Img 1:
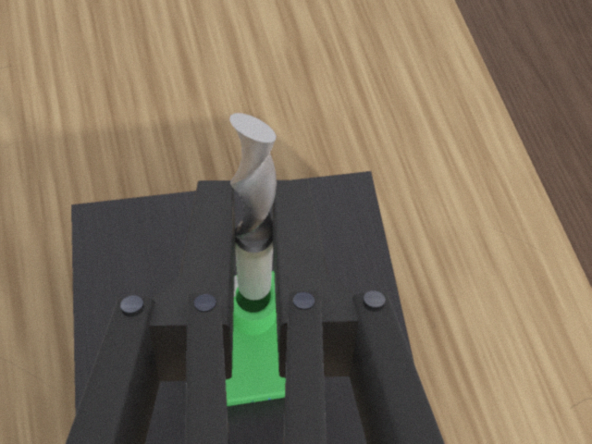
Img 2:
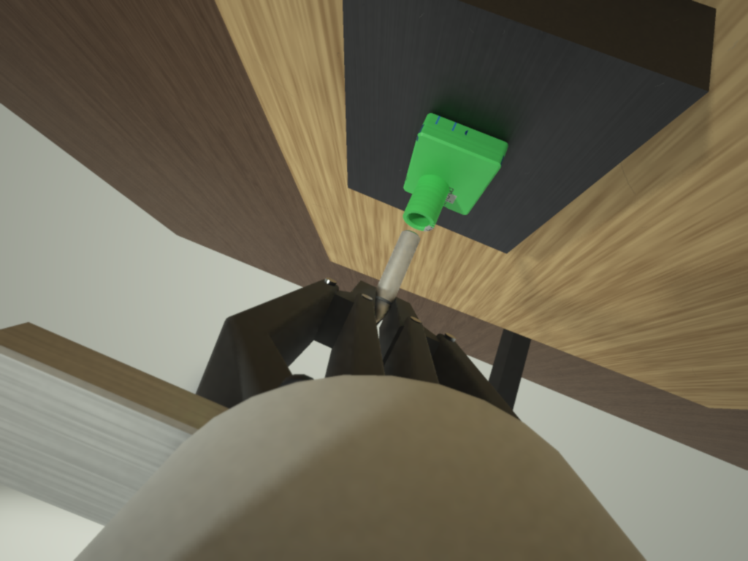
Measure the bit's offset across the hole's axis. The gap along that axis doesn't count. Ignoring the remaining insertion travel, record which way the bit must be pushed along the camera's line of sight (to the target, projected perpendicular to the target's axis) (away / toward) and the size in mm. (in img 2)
Toward, 0.8 mm

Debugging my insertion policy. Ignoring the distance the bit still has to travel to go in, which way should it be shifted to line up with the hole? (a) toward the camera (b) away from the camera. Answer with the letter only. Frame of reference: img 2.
a

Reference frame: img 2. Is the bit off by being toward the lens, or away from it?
Away from the lens, 0.8 mm.

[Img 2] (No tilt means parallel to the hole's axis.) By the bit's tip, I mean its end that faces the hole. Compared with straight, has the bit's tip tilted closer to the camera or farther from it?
Closer to the camera.

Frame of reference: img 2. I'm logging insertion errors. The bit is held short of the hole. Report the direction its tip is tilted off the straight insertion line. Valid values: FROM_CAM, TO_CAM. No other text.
TO_CAM

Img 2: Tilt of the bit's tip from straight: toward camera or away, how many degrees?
Toward, 5°
